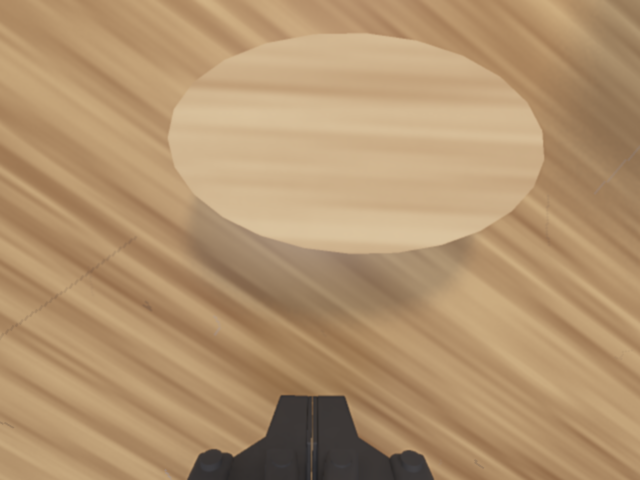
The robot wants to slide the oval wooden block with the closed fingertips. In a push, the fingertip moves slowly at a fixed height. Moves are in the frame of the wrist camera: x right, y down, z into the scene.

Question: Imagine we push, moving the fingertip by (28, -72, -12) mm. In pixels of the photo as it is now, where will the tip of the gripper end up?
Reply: (417, 173)

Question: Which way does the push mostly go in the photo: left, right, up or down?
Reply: up

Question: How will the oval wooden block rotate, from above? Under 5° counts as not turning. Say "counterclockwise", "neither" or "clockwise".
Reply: counterclockwise
